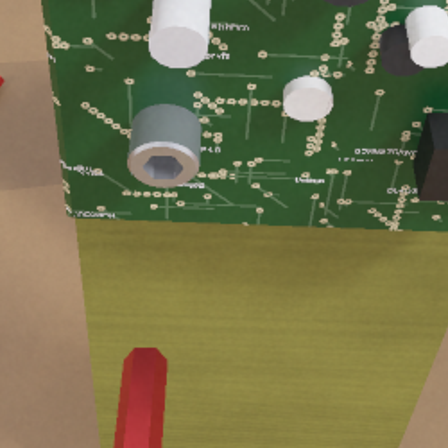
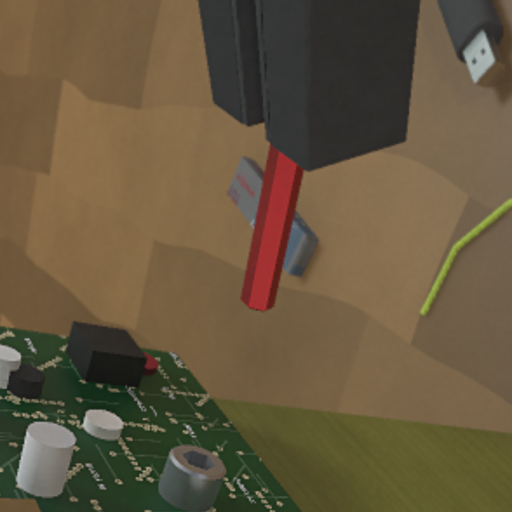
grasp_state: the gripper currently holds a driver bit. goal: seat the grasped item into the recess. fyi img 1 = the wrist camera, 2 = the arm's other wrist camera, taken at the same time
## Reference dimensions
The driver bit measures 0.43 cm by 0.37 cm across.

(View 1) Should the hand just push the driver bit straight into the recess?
No. Tilt the driver bit's back end 10 degrees away from the viewer, pivoting on its tip. Then slide it straight in.
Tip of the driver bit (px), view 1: [146, 358]
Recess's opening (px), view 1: [163, 167]
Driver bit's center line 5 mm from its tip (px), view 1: [141, 403]
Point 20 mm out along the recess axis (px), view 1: [149, 326]
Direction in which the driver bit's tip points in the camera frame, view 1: [-0.02, -0.53, 0.85]
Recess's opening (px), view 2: [199, 460]
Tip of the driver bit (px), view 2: [256, 305]
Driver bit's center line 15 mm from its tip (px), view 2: [283, 177]
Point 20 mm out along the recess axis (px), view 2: [247, 329]
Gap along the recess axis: 23.3 mm
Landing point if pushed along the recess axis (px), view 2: [199, 460]
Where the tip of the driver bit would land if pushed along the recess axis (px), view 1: [163, 167]

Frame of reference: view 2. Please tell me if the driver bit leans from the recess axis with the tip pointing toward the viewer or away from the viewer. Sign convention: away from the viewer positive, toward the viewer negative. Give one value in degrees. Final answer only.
6

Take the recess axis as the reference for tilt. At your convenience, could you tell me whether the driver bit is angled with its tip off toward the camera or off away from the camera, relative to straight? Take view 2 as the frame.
Away
